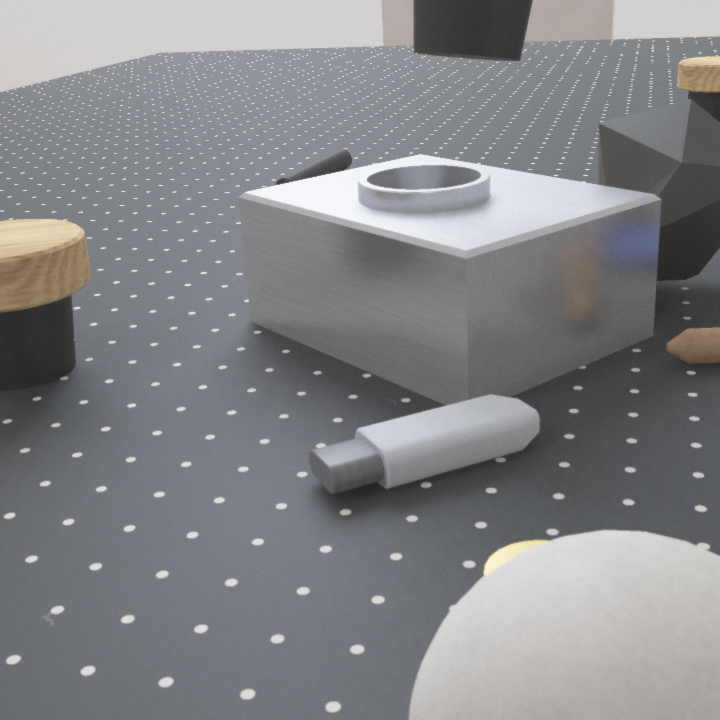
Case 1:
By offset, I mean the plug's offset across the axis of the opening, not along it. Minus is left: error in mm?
12.6 mm

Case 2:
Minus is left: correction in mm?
-12.6 mm

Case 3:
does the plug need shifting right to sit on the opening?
no

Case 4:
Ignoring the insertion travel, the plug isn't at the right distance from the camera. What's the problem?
It's too close to the camera.

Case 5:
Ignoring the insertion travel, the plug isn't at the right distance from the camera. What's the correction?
Move it farther from the camera.

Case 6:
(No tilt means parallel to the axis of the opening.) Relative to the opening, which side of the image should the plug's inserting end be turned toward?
Right

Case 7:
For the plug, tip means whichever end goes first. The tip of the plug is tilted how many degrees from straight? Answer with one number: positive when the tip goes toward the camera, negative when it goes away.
+8°

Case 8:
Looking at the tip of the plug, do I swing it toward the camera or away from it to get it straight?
Away

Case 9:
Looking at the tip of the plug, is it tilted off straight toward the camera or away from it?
Toward
